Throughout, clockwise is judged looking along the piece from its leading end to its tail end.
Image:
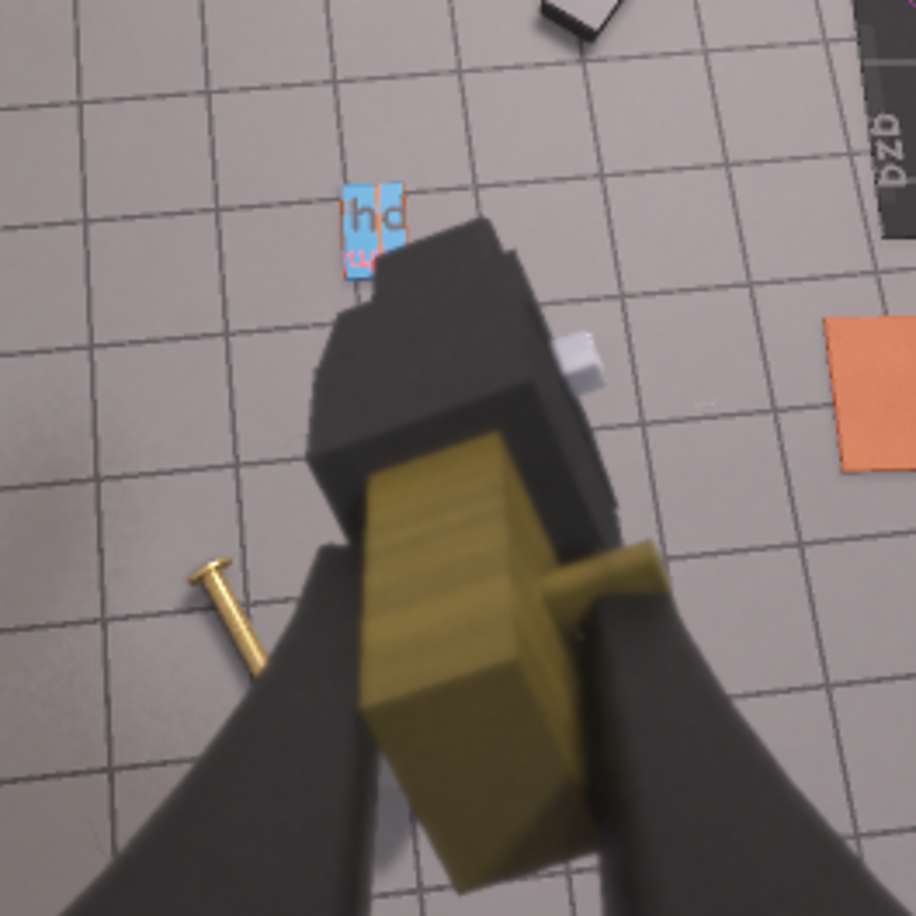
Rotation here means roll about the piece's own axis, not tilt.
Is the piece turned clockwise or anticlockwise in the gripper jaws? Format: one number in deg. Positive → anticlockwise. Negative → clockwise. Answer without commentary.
-22
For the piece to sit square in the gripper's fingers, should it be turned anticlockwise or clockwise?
Anticlockwise
